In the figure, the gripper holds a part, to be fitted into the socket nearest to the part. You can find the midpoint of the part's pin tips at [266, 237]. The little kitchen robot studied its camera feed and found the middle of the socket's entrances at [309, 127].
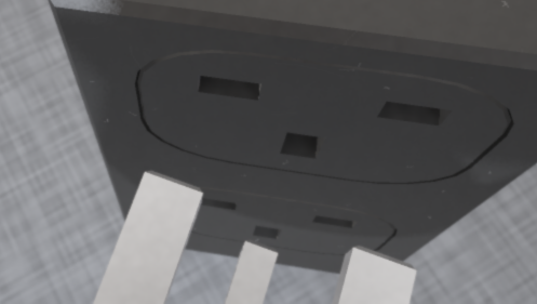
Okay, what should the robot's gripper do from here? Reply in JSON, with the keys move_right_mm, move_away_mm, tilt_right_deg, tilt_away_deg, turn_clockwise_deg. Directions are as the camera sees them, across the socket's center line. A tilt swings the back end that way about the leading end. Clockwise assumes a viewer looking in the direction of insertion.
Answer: {"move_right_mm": 3.9, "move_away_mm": 7.4, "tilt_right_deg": 11, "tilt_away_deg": 0, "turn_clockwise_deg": -1}
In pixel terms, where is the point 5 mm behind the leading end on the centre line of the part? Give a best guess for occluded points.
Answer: [252, 280]
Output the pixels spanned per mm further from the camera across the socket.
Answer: 2.7
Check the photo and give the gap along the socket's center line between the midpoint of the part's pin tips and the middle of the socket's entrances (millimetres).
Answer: 17 mm
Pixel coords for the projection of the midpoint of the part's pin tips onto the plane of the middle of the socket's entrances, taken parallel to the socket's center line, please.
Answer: [280, 103]
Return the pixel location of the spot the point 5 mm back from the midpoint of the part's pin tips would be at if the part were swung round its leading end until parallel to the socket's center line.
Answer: [261, 282]
